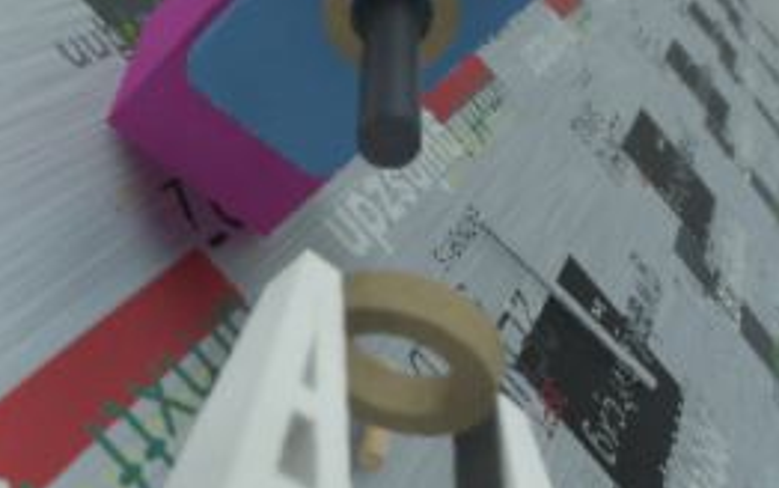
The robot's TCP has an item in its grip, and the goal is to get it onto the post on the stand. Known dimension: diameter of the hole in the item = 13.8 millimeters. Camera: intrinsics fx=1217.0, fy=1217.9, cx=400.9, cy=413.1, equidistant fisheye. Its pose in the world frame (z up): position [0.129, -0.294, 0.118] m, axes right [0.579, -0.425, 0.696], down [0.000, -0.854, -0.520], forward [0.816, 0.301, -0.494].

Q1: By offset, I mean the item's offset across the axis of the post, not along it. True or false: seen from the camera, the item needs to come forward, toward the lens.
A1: True

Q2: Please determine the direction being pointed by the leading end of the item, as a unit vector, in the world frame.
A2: [0.60, 0.74, 0.32]

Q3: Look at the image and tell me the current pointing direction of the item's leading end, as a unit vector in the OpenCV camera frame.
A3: [0.26, -0.80, 0.55]

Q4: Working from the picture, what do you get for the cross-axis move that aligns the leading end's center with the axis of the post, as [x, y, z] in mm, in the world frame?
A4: [-2.5, 1.8, -0.1]

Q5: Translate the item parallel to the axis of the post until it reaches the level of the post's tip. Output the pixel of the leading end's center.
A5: (406, 155)

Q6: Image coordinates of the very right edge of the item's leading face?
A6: (506, 357)

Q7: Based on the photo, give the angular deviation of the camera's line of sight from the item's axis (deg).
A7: 53°

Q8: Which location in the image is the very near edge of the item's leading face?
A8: (402, 269)

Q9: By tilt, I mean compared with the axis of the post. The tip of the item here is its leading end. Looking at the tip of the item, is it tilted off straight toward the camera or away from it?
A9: Toward

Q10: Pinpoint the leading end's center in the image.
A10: (407, 336)

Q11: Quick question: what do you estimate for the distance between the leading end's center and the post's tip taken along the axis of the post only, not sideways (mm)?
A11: 38 mm

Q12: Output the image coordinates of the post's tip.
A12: (389, 142)

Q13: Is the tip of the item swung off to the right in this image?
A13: Yes.

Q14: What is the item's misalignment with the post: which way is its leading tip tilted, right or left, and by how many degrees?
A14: Right, 15 degrees

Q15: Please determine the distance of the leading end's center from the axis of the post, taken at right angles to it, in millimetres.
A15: 3 mm
